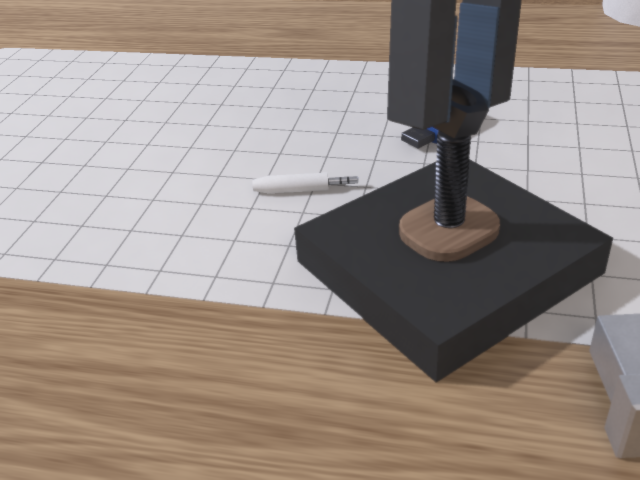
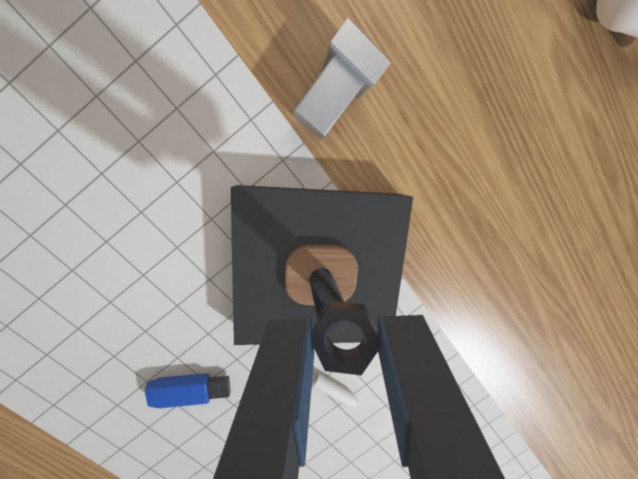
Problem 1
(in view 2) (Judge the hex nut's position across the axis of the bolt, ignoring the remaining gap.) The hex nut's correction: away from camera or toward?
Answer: Toward the camera.

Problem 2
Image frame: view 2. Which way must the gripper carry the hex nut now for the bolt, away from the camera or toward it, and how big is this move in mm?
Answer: Toward the camera, 2 mm.

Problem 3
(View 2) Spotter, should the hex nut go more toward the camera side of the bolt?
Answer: Yes

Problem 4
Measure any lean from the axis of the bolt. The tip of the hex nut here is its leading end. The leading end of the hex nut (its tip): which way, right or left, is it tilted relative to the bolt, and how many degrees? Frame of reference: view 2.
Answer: Right, 8°

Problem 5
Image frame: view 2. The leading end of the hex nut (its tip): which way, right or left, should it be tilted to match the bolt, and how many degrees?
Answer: Left, 8°

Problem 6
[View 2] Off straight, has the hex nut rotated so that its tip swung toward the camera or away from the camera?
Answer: Away from the camera

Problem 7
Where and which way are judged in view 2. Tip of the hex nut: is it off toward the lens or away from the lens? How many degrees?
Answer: Away from the lens, 19°

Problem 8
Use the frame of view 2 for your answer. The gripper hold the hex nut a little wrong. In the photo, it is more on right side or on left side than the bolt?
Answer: Right side

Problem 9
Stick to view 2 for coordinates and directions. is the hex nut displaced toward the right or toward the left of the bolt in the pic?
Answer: toward the right
